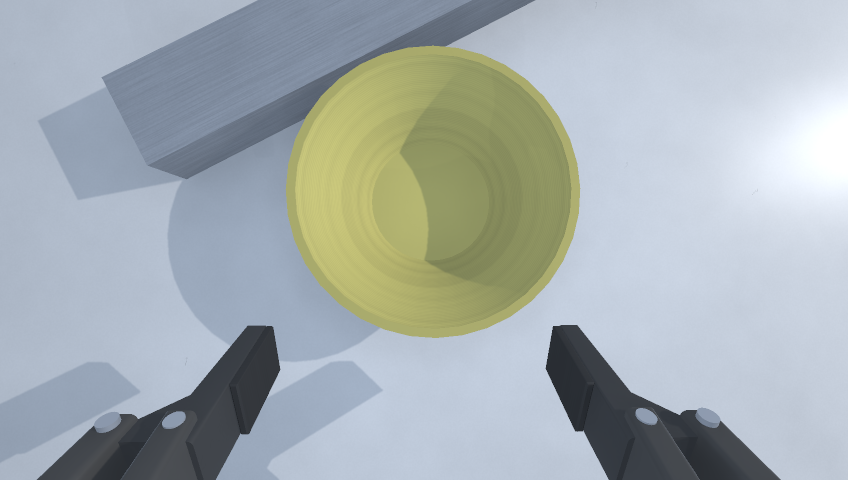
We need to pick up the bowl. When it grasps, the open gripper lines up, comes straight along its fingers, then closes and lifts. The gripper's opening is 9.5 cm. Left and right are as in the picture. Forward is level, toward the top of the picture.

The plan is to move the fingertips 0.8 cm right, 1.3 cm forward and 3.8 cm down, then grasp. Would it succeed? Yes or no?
No
